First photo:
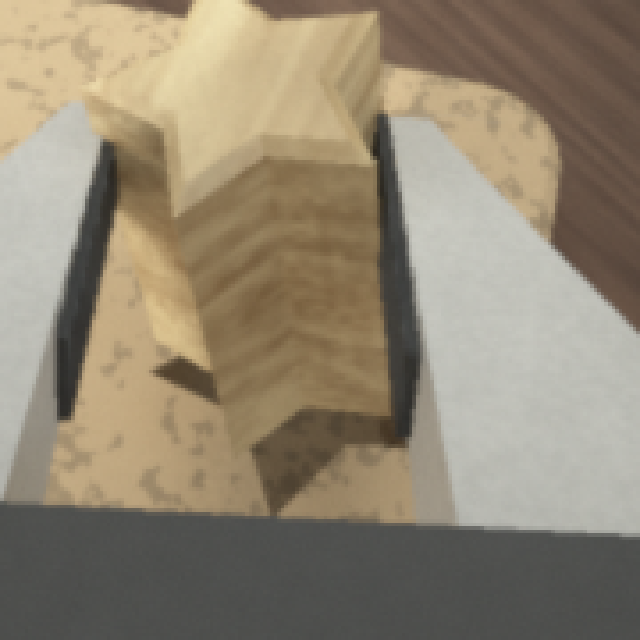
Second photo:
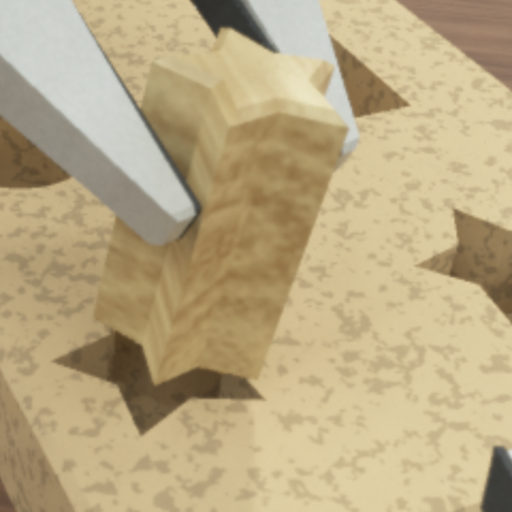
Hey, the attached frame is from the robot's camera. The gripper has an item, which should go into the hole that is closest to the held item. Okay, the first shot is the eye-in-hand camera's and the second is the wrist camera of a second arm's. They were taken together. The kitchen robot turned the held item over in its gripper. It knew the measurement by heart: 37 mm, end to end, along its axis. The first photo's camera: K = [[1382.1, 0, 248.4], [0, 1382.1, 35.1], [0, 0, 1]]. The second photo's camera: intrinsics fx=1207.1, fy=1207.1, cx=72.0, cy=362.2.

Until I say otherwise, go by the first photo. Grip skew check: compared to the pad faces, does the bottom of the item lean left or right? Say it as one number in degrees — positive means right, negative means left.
+8

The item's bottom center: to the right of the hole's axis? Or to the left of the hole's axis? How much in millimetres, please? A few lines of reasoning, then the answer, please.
Bottom at x=285, y=348, hole at x=310, y=364
Gap along the axis ≈ 2.3 mm
Pushed straight in, it lands at x=284, y=359
Its miss has a component of 26.0 px left
Scale that way ≈ 11.47 px/mm
Offset = 26.0 / 11.47 = 2.3 mm
=> Left, 2.3 mm

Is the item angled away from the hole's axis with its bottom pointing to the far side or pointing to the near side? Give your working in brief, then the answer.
If it were straight, the item would be seen about 25° from end-on
It's seen about 29° from end-on
Its tail end leans 29 - 25 = 4° to the far side, so its bottom points to the near side
=> Near side

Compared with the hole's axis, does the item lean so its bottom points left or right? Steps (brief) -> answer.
Bottom at x=285, y=348
30 mm back along its center line: x=250, y=137
If it were straight, that would be at x=307, y=160
The difference has a component of 60.0 px left
At about 14.38 px/mm, that's 60.0 / 14.38 = 4.2 mm
Its tail end leans asin(4.2 / 30) = 8° that way, so its bottom points right
=> Right

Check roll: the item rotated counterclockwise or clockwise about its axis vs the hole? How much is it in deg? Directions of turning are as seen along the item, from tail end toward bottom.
Clockwise, 8°

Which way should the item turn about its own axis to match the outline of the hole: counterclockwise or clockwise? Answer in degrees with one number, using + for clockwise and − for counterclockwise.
-8
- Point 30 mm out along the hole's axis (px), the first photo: x=337, y=183
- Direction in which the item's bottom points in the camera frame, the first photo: [0.10, 0.66, 0.74]
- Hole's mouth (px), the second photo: x=163, y=357
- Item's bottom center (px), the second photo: x=180, y=338
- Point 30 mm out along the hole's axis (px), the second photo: x=182, y=150
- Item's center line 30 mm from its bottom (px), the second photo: x=243, y=127
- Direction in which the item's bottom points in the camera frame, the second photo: [-0.16, 0.74, 0.66]
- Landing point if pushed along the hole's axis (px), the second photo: x=179, y=352
